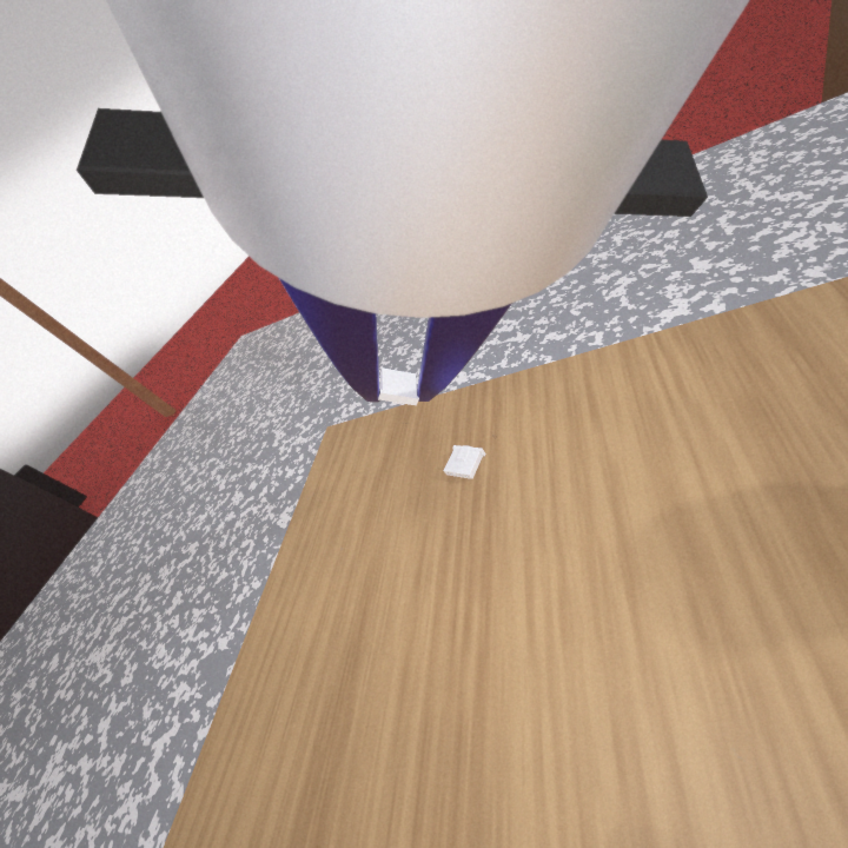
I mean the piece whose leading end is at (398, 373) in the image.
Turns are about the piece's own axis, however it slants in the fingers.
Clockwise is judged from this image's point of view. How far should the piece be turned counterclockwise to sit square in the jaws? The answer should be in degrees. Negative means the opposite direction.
+14
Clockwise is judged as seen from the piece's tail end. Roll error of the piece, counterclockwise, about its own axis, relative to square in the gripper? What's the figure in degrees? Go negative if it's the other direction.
-14
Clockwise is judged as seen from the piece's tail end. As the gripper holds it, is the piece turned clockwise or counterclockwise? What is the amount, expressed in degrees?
14° clockwise
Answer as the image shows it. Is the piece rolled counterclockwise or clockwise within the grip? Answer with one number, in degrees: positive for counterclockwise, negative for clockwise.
-14
